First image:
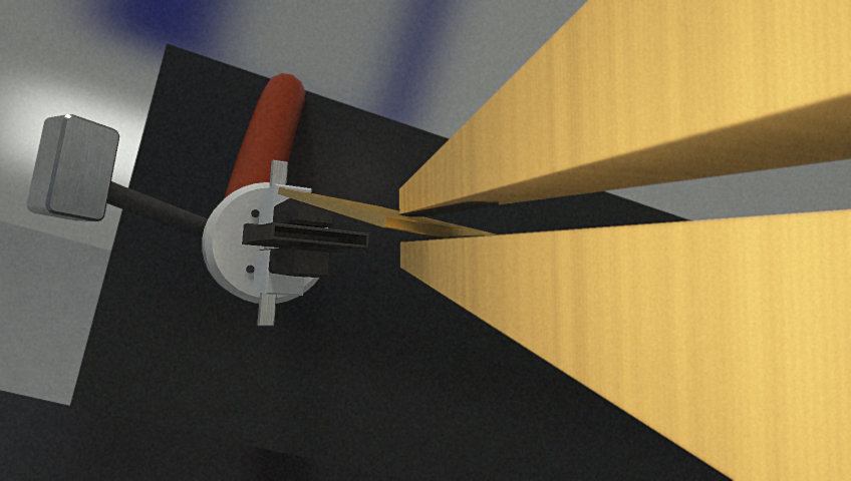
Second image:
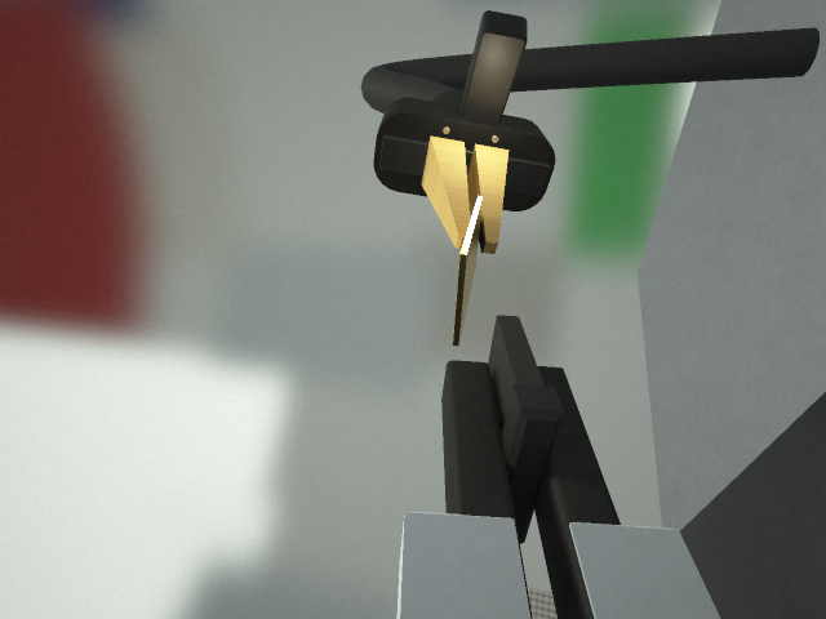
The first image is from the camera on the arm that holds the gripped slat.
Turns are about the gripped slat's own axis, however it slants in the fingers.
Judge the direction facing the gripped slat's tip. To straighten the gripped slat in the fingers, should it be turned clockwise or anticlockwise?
Clockwise

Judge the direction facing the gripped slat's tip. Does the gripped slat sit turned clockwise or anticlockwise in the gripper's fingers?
Anticlockwise

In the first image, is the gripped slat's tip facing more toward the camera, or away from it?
Away

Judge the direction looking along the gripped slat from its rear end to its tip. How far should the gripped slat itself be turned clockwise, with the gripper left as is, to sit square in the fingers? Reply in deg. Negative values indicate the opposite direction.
-8.3

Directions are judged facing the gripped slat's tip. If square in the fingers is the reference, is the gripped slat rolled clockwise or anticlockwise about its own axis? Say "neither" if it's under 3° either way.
Anticlockwise
